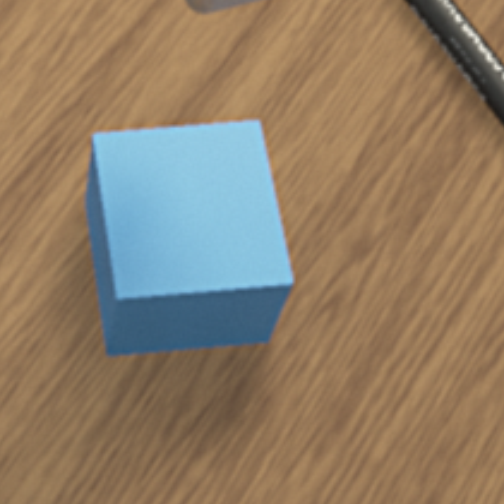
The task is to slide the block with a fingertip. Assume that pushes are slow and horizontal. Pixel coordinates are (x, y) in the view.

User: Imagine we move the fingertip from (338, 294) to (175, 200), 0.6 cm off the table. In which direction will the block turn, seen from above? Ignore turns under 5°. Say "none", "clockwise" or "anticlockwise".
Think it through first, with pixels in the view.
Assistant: In the view, it goes mostly left.
The center of mass is at (182, 239). Projected to the push's height, it's at (176, 263).
The push's line passes above the center of mass.
Pushing left, above the center of mass, turns it counterclockwise.
Answer: anticlockwise
